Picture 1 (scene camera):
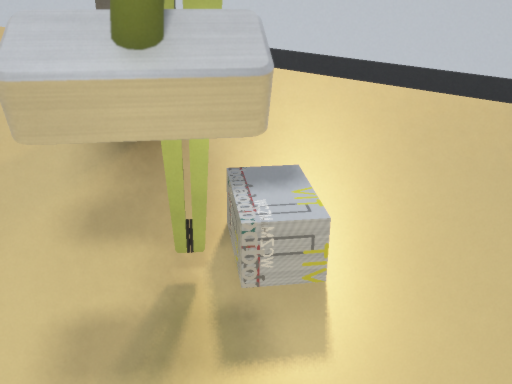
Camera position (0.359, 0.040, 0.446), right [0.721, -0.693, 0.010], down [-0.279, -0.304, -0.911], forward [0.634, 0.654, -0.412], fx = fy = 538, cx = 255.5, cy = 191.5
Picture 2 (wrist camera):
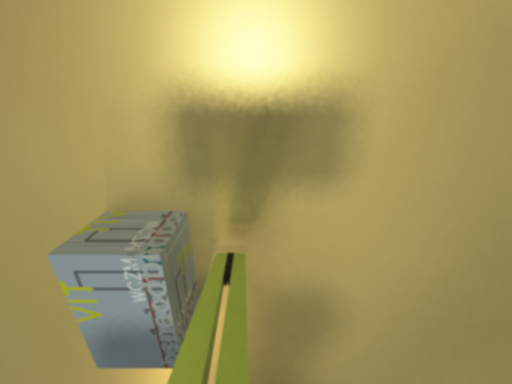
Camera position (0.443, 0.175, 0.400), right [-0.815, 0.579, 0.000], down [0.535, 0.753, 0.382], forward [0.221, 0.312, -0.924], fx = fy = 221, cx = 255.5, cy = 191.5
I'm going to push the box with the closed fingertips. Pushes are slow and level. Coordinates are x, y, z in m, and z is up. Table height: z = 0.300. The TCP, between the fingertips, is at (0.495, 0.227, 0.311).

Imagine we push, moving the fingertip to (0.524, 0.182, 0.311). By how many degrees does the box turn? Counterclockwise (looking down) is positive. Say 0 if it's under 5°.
40

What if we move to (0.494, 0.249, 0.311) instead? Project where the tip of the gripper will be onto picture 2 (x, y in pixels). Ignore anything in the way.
(257, 283)
